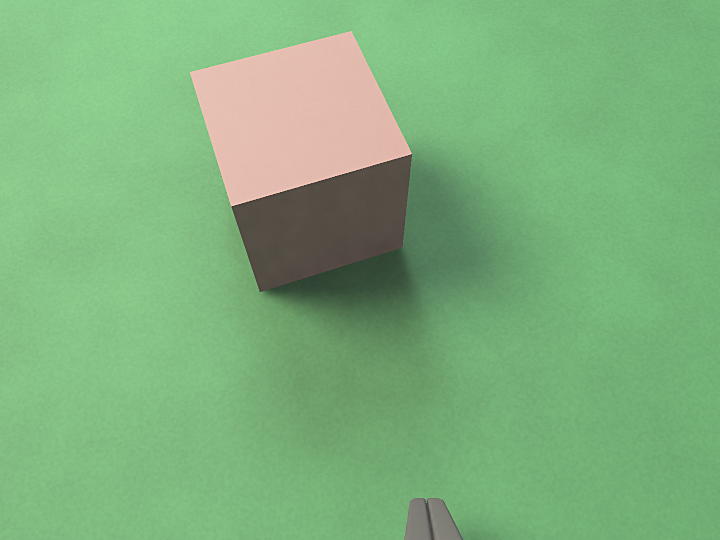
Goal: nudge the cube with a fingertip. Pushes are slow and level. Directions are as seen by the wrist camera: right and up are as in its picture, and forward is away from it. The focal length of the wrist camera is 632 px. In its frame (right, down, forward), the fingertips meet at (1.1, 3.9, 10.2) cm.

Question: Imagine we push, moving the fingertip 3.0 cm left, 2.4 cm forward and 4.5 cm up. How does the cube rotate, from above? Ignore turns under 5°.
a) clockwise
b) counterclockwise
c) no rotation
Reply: a

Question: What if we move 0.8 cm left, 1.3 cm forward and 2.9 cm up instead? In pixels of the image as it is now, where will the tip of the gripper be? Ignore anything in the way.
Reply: (371, 324)

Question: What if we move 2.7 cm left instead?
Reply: (258, 509)

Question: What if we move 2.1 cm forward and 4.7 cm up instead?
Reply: (414, 227)
